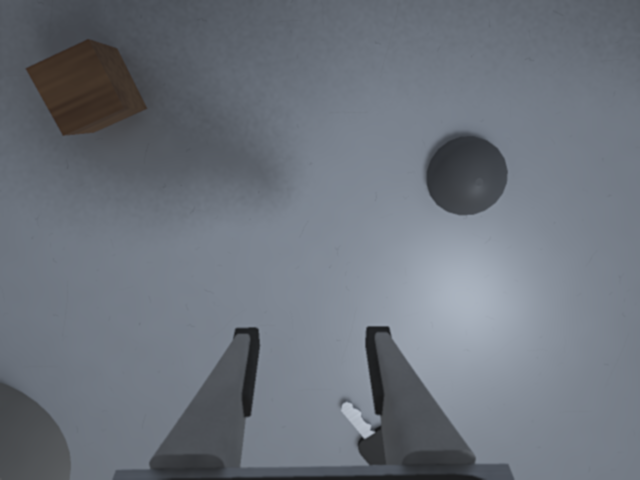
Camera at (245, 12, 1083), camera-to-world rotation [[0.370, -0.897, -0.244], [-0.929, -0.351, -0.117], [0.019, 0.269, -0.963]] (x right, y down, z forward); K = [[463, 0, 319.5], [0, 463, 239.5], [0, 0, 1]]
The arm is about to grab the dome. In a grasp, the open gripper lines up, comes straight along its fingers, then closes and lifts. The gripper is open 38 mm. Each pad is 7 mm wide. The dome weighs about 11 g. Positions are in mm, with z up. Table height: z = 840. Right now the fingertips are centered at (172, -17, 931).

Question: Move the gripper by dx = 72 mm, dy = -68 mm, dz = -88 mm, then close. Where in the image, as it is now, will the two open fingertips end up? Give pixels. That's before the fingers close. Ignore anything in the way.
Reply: (447, 183) and (519, 182)

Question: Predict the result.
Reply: A finger hits the dome on the way in.
